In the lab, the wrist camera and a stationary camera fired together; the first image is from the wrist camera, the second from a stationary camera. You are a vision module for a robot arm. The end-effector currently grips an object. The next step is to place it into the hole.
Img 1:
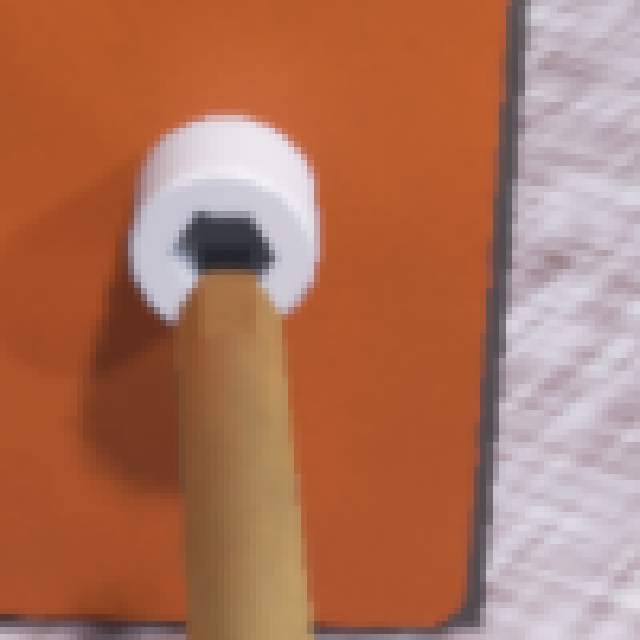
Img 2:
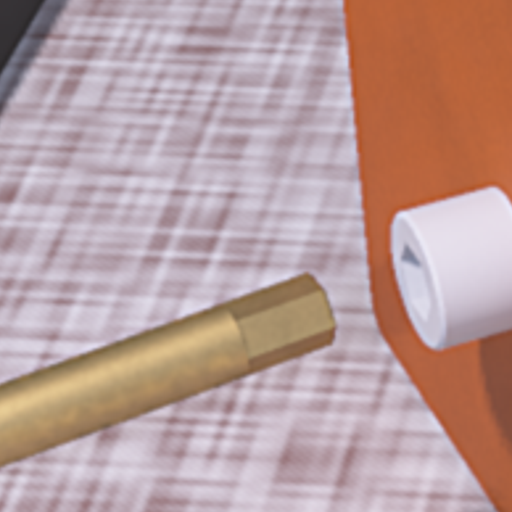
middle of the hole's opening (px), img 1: (222, 256)
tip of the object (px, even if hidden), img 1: (227, 309)
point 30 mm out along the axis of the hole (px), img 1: (212, 446)
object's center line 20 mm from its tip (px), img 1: (236, 454)
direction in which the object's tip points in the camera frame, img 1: [-0.07, -0.46, 0.88]
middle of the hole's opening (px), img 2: (415, 282)
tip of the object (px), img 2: (323, 306)
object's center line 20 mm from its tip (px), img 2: (141, 373)
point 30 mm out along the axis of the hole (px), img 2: (137, 360)
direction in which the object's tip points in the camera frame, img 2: [0.88, -0.32, 0.34]
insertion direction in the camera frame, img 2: [0.91, -0.25, 0.33]
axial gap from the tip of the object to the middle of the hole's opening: 10.2 mm
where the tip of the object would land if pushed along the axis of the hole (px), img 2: (417, 280)
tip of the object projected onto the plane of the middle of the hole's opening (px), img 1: (229, 250)
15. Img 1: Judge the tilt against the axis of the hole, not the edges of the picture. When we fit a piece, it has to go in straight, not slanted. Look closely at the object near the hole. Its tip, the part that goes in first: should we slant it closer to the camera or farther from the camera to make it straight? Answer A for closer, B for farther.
B
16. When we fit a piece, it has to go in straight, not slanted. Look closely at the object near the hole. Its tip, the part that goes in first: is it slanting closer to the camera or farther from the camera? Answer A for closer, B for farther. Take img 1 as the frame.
A
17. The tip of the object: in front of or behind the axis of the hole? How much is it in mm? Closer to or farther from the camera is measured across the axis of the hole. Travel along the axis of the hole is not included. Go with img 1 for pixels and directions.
in front, 0.6 mm
